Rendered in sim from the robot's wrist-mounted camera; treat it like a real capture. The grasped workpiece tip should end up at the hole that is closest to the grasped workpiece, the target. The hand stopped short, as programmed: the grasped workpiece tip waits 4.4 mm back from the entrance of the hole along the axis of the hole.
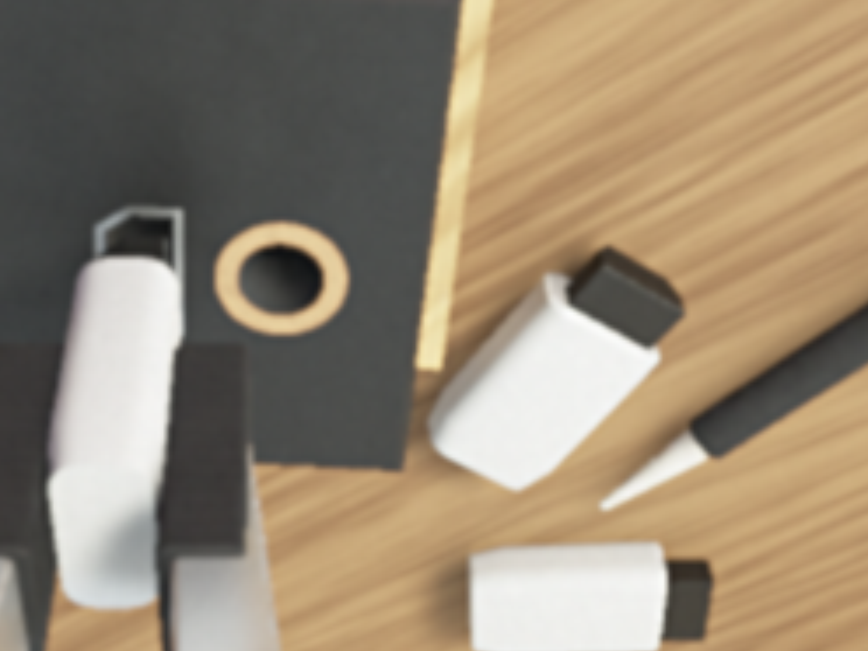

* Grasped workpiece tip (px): (137, 292)
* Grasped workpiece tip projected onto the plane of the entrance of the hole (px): (140, 272)

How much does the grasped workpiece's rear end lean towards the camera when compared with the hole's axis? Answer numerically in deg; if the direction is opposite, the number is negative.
0.5

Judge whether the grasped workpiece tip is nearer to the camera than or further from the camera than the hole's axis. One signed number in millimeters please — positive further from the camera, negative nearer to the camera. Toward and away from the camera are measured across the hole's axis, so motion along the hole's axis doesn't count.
0
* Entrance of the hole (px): (139, 272)

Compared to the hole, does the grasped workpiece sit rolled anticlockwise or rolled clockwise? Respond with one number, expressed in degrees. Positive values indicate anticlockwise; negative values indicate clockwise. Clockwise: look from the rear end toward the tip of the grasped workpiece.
2.1

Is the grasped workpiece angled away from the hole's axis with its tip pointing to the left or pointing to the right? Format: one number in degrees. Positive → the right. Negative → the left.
-2.1
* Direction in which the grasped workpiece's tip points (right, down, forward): [0.00, -0.65, 0.76]
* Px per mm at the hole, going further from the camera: 6.3
